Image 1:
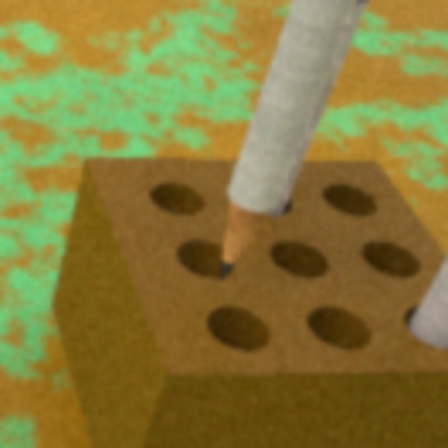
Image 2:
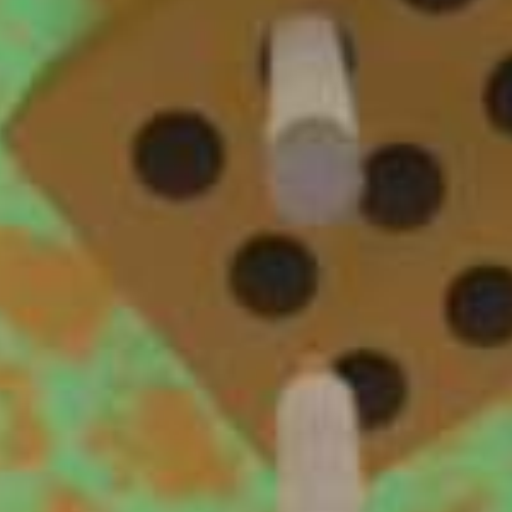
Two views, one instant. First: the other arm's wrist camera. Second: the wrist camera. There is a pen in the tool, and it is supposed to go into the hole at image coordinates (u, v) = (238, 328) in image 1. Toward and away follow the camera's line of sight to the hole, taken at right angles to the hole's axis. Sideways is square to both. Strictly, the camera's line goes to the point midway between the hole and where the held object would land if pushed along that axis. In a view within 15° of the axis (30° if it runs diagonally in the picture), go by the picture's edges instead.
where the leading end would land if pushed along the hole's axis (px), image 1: (217, 291)
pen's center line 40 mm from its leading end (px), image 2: (319, 481)
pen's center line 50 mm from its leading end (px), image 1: (307, 46)
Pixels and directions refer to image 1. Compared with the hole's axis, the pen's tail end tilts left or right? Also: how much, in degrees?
0°
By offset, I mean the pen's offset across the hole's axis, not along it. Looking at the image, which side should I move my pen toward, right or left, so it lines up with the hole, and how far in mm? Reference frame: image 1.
Right, 6.2 mm
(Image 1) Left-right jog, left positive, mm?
-6.2 mm
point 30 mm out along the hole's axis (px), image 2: (376, 487)
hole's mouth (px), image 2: (363, 390)
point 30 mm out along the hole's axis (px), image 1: (290, 201)
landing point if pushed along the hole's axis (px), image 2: (314, 336)
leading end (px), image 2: (314, 345)
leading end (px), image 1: (222, 278)
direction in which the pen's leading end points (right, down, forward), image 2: [-0.03, -0.35, 0.94]
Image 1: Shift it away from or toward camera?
Toward
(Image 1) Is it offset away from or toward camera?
Away
